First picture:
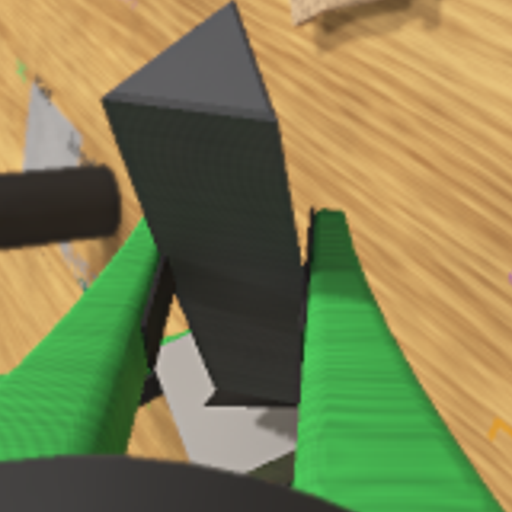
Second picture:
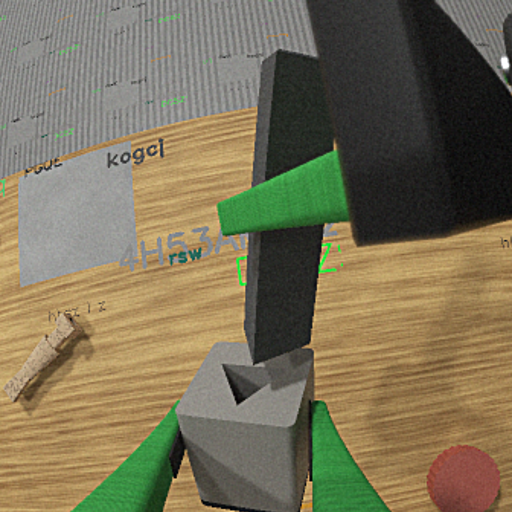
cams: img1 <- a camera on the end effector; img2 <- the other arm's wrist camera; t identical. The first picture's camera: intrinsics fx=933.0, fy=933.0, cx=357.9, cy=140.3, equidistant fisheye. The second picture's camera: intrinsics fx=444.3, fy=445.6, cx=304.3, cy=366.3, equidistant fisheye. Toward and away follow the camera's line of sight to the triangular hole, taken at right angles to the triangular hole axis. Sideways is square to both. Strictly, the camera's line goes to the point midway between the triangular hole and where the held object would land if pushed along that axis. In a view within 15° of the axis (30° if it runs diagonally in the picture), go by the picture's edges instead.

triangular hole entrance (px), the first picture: (261, 378)
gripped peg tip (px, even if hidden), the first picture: (279, 370)
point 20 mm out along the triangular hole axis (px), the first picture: (230, 322)
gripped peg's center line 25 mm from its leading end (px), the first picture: (260, 299)
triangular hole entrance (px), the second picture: (249, 378)
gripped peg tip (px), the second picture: (269, 347)
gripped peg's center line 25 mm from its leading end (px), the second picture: (275, 259)
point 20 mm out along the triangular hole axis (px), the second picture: (242, 316)
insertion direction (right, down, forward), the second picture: [0.02, 0.81, 0.58]
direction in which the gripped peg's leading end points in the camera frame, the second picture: [-0.10, 0.85, 0.52]
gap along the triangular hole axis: 9 mm
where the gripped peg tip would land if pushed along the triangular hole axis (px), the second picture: (271, 372)
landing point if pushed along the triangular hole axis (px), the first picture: (290, 393)
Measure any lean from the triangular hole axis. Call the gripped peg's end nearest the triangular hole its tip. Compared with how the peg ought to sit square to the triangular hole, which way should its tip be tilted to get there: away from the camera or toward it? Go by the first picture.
Toward it
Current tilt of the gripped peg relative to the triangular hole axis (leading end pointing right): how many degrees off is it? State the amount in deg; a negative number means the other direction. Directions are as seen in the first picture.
-5
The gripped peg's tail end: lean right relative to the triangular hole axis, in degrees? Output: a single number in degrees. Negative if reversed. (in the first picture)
5
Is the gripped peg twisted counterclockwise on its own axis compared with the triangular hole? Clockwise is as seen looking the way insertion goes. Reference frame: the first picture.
no
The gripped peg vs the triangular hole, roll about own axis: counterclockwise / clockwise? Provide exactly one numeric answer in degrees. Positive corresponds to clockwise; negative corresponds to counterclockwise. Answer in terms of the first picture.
7
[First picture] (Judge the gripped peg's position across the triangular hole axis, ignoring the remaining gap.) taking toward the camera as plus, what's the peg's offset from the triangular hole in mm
+6 mm
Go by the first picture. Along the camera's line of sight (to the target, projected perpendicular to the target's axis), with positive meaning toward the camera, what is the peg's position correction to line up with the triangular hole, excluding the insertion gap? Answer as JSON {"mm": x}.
{"mm": -6}
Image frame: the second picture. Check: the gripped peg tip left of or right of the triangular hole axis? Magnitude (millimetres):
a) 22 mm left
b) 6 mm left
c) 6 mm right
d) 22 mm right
c
